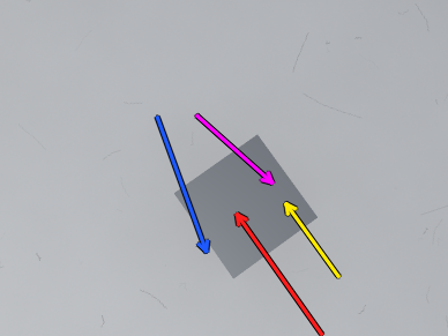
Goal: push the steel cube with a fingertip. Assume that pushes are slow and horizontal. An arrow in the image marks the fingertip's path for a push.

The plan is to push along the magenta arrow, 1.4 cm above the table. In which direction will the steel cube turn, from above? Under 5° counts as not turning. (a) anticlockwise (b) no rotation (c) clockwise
c
